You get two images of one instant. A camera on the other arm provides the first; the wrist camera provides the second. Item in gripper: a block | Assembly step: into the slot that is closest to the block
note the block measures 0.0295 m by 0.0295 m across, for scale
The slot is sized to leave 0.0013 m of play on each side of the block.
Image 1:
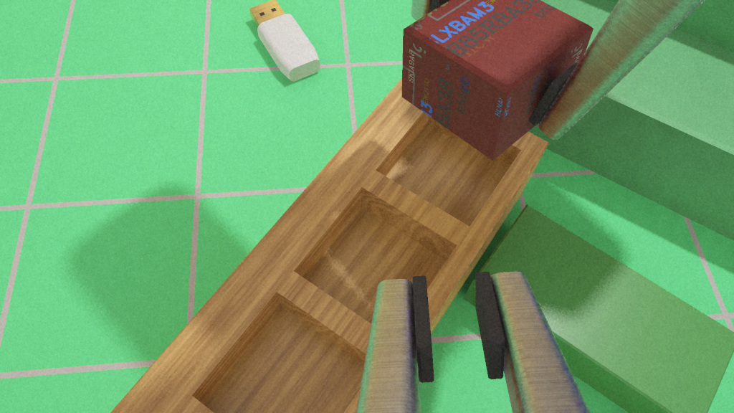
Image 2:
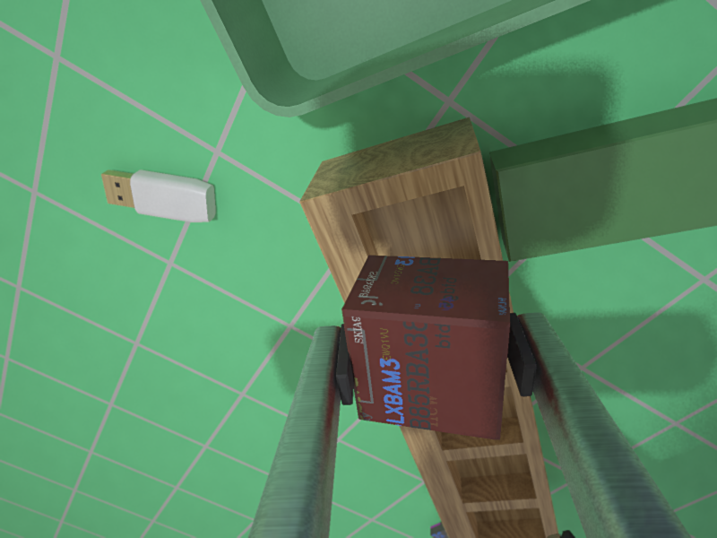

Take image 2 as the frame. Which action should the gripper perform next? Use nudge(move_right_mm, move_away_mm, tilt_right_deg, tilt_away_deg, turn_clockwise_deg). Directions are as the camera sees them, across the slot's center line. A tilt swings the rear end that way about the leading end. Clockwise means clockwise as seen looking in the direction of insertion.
nudge(-4.0, 1.5, 8, 2, -13)
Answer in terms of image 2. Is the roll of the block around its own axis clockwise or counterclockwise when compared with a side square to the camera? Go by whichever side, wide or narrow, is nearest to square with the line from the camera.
counterclockwise
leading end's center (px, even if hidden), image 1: (484, 99)
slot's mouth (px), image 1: (449, 159)
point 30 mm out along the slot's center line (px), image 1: (468, 95)
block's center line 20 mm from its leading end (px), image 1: (496, 33)
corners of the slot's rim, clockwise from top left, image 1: (431, 101), (521, 149), (469, 226), (375, 170)
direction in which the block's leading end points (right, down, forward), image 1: [0.03, 0.59, 0.81]
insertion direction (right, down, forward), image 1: [-0.03, 0.48, 0.88]
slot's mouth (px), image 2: (420, 249)
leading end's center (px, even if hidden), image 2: (437, 311)
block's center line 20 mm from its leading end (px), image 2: (424, 372)
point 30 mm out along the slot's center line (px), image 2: (419, 314)
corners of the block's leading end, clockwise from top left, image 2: (373, 256), (503, 262), (496, 362), (383, 350)
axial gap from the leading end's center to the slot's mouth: 30.7 mm
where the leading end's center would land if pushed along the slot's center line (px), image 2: (434, 244)
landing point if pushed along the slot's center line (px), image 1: (462, 165)
